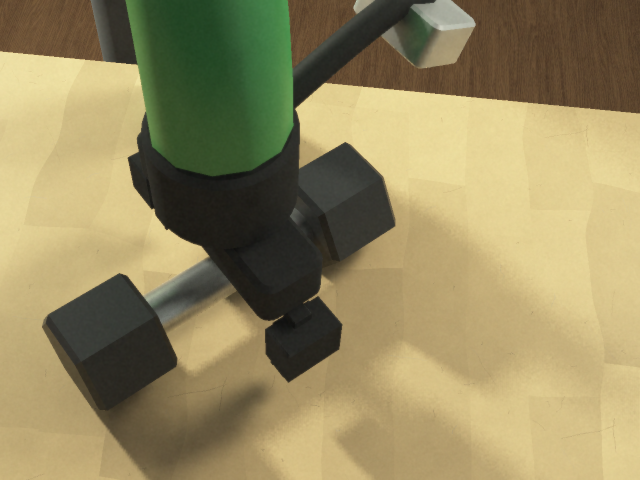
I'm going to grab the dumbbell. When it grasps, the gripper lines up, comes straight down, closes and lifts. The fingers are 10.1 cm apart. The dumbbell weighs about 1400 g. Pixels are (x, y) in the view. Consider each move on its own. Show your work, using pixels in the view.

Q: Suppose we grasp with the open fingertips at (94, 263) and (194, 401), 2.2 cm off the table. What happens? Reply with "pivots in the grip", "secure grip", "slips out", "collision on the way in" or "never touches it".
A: Way in: clear.
The fingers overlap it by 3.3 cm from their tips.
Width at the pads: 6.3 cm
Once gripped, the pads press on it head-on.
Weight: about 1400 g
Center of mass: (227, 270), 5.3 cm horizontally from the middle of where it's gripped
That's more twist than the pads can resist.
Answer: pivots in the grip

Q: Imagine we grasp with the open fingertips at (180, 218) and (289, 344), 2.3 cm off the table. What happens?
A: Way in: clear.
The fingers overlap it by 1.6 cm from their tips.
Width at the pads: 2.3 cm
Once gripped, the pads press on it head-on.
Weight: about 1400 g
Center of mass: (227, 270), 0.1 cm horizontally from the middle of where it's gripped
The pads can hold that.
Answer: It's held firmly, and lifts cleanly.

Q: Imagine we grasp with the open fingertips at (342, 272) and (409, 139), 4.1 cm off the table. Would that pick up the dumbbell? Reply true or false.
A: Way in: clear.
The fingers overlap it by 1.5 cm from their tips.
They meet a corner or a slope.
That's too steep for friction to hold.
Answer: false

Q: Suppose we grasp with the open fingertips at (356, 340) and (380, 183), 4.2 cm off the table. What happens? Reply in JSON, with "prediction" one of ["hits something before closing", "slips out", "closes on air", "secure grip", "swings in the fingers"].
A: Way in: a finger hits the dumbbell at (364, 163).
Answer: {"prediction": "hits something before closing"}

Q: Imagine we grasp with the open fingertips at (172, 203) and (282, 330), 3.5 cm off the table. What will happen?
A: Way in: clear.
The fingers overlap it by 0.5 cm from their tips.
They meet a corner or a slope.
That's too steep for friction to hold.
Answer: It slips out of the fingers as they lift.

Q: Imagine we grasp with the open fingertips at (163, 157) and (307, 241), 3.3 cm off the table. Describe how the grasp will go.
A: Way in: a finger hits the dumbbell at (320, 206).
Answer: A finger hits the dumbbell on the way in.
